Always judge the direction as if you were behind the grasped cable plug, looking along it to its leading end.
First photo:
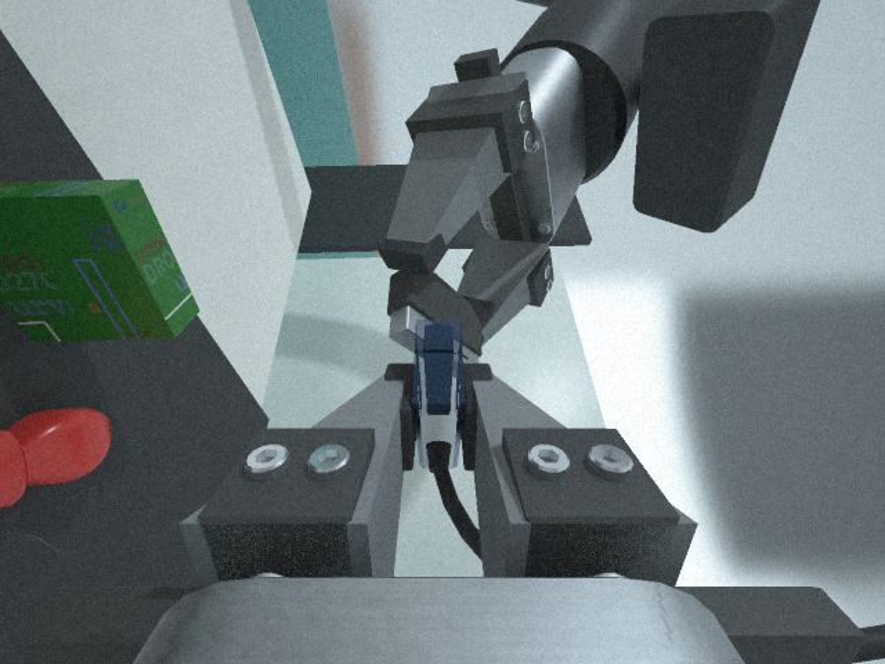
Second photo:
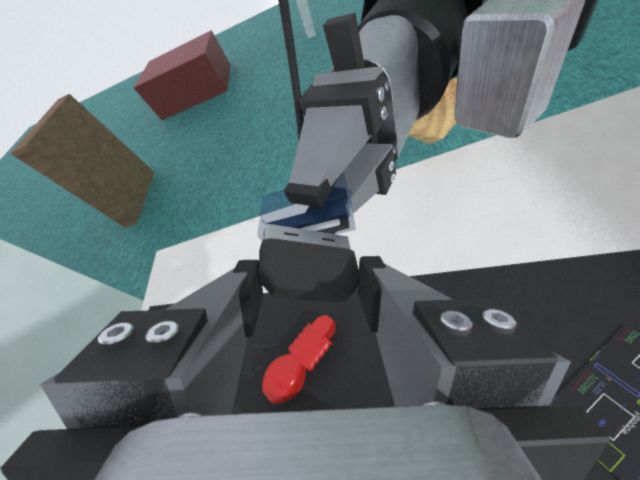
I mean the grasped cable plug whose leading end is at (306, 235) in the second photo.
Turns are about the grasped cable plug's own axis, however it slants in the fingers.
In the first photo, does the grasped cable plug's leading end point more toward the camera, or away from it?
toward
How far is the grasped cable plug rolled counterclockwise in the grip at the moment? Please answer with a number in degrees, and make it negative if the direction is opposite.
-19.4
